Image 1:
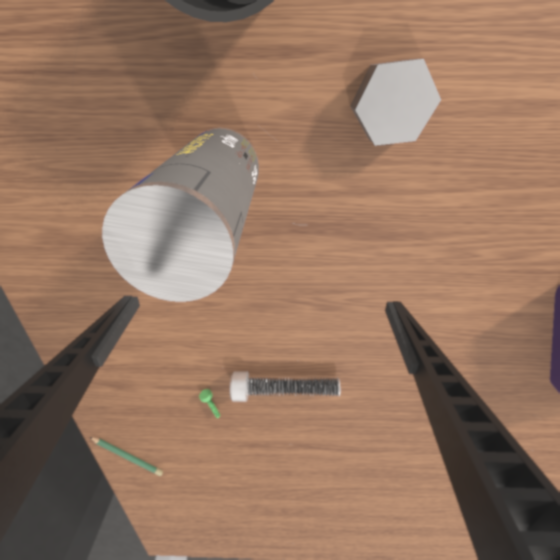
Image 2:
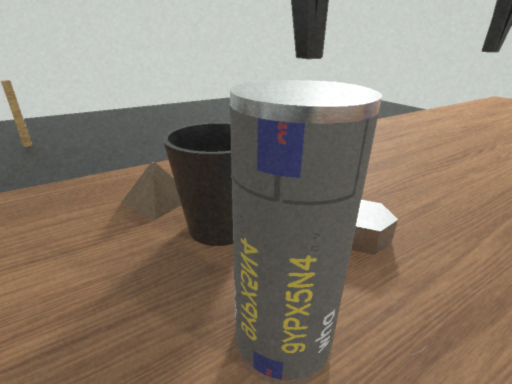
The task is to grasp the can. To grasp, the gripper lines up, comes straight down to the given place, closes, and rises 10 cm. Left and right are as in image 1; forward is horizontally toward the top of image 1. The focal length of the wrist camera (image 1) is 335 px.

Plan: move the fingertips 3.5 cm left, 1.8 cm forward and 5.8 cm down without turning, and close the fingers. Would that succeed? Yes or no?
Yes

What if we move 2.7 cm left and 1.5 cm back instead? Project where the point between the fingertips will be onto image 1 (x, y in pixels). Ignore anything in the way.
(199, 329)

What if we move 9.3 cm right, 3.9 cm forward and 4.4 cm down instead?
(473, 178)
